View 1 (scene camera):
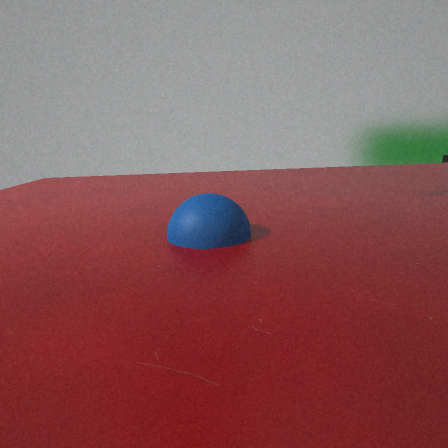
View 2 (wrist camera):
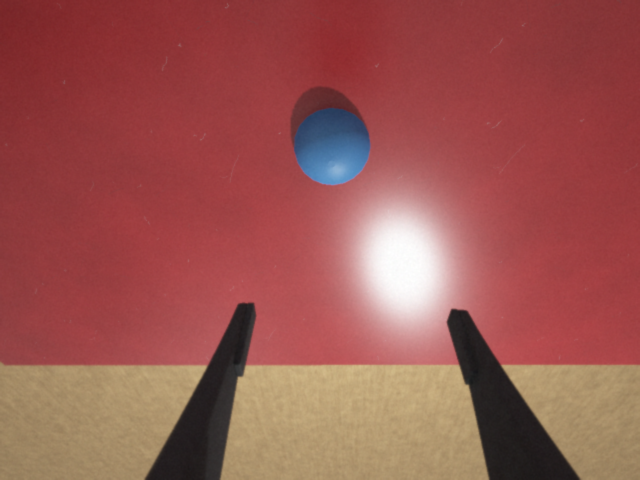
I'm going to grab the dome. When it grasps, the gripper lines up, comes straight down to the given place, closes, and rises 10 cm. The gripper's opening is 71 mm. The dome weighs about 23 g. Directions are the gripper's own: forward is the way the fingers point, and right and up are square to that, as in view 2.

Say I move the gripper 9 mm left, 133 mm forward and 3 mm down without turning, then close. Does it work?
No.
